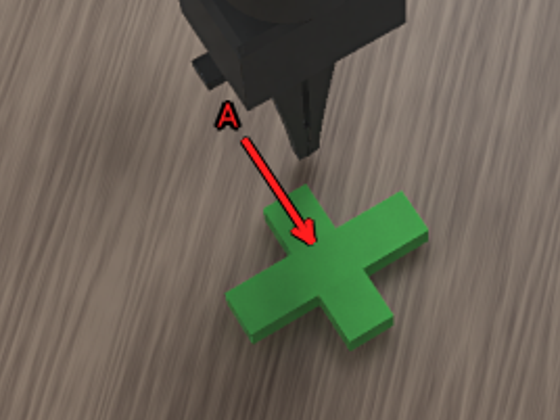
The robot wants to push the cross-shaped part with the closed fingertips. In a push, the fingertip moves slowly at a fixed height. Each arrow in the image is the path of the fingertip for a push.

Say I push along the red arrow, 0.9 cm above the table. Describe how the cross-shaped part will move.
It slides along with almost no turn.
